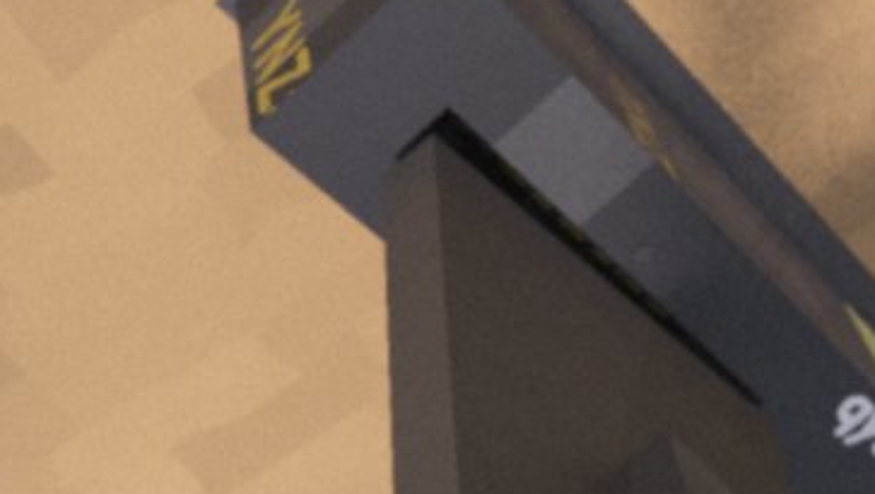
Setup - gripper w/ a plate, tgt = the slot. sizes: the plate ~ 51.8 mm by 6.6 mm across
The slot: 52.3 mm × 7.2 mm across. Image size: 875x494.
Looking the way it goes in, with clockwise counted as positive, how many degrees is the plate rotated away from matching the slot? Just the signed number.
-2.2
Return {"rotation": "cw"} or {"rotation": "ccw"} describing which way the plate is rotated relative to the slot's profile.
{"rotation": "ccw"}
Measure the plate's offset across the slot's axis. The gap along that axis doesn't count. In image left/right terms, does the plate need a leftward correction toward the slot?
No
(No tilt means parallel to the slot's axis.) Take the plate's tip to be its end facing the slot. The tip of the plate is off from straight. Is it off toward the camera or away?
toward
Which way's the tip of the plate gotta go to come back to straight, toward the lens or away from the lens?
Away
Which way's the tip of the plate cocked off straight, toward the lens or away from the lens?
Toward
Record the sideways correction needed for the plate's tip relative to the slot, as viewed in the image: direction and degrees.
Left, 6.8°
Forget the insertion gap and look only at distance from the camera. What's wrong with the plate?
Too close to the camera.
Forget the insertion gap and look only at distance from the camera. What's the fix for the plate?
Move it away from the camera.
